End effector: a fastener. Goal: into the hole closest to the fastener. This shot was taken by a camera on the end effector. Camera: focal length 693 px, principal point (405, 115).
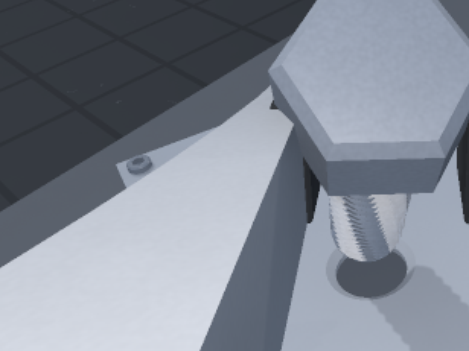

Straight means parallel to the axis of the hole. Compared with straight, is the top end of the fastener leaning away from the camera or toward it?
Toward
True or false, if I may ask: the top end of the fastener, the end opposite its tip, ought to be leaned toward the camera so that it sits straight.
False
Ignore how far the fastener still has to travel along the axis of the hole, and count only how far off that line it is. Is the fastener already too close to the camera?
No
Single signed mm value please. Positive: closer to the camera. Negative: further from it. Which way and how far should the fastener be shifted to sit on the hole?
0.9
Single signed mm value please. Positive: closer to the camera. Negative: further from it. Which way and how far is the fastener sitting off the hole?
-0.9
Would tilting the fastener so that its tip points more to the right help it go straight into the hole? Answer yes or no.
yes
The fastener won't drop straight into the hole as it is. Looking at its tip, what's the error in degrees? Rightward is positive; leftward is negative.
-3.8°
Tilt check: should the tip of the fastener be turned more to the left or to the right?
right
